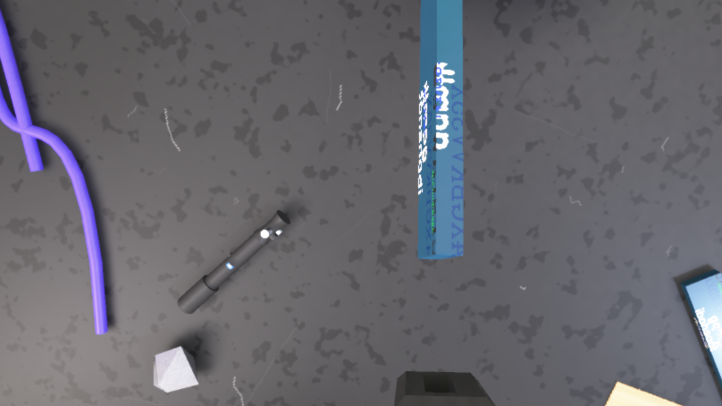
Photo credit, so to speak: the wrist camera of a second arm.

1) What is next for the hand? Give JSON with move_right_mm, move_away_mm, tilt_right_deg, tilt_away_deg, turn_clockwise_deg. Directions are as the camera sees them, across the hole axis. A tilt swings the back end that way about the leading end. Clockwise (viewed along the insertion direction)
{"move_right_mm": 0.0, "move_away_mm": 0.0, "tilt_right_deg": 0, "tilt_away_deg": 0, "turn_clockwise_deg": 10}
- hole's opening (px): [438, 382]
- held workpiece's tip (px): [438, 257]
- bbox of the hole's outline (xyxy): [422, 374, 456, 392]
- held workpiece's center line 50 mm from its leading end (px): [439, 37]
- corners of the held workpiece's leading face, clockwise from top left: [417, 258], [435, 254], [463, 255], [441, 259]
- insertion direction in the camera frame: [-0.02, 0.98, -0.17]
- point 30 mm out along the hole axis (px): [438, 235]
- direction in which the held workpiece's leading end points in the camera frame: [-0.02, 0.98, -0.17]
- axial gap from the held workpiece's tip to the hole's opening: 25.3 mm
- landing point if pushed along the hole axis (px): [438, 382]
